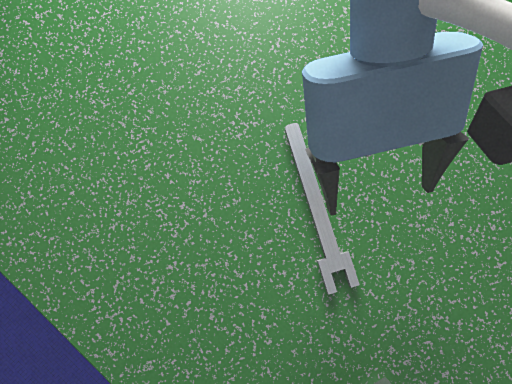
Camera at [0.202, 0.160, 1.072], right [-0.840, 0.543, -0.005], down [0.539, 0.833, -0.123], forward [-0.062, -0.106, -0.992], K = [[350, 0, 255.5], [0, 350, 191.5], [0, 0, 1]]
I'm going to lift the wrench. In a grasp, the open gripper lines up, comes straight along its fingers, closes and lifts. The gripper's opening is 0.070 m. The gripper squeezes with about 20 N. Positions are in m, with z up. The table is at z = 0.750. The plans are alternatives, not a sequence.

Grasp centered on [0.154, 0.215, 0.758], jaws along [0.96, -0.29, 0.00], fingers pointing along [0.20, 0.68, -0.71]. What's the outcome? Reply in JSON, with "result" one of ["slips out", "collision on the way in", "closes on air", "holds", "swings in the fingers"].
{"result": "holds"}

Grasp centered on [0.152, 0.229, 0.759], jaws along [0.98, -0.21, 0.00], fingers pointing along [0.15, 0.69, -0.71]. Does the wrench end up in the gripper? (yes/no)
yes

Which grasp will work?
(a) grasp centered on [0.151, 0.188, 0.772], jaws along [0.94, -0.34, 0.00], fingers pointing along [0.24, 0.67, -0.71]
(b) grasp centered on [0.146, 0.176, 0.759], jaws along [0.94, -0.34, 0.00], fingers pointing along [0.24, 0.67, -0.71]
(b)

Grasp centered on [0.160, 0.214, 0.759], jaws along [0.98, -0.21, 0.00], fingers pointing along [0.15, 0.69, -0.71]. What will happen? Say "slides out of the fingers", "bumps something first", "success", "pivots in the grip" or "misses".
success

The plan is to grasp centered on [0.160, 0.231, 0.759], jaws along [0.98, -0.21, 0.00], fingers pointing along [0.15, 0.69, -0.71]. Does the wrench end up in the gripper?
Yes
